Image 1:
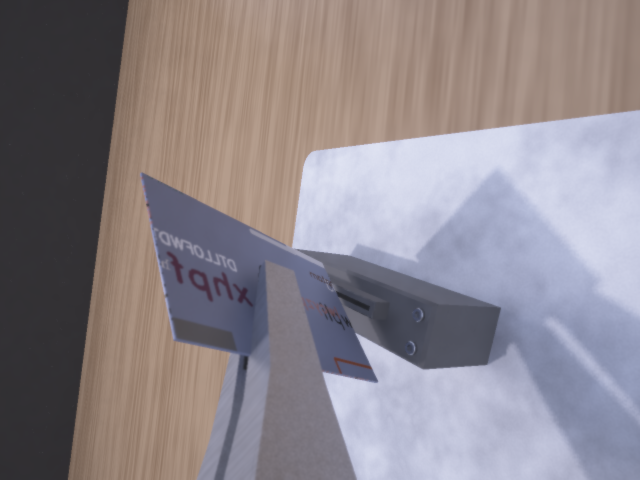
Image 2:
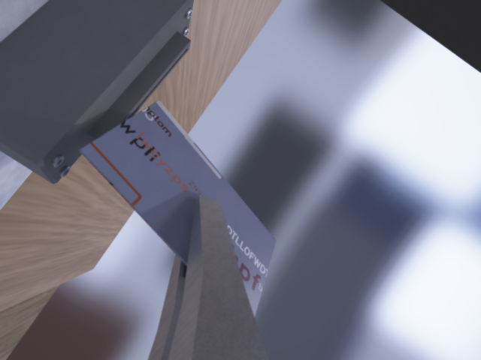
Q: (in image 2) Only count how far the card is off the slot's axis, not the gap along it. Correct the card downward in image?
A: No
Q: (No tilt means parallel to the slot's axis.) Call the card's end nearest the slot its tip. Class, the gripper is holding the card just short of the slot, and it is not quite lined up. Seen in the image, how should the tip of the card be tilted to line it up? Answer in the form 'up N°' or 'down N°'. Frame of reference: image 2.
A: down 17°
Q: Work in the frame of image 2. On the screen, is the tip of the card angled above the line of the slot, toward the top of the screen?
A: Yes
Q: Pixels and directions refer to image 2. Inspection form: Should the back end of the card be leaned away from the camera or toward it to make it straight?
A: The back end should be leaned 10° toward the camera.
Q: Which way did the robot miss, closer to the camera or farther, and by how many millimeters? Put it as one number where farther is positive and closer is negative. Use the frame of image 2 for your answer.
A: -13 mm
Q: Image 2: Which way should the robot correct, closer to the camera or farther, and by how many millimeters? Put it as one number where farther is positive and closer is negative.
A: +13 mm
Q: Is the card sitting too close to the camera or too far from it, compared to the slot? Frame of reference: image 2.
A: Too close
